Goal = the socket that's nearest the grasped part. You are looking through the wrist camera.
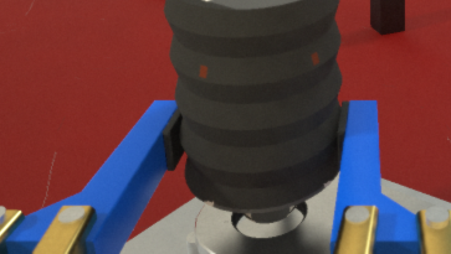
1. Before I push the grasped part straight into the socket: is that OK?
No. Tilt the grasped part's back end 6 deg to the far side, pivoting on its tip. Then push it straight in.
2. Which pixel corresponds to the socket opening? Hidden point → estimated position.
(269, 212)
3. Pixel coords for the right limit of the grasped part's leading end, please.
(296, 199)
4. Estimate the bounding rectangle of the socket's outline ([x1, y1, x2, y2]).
[235, 192, 304, 235]
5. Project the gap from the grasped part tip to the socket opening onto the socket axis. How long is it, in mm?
2.6 mm
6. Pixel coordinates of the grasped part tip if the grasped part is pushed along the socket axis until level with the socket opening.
(269, 212)
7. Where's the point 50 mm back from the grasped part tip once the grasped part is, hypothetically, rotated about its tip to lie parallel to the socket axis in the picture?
(258, 30)
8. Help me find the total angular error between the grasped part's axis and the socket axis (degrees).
6 deg
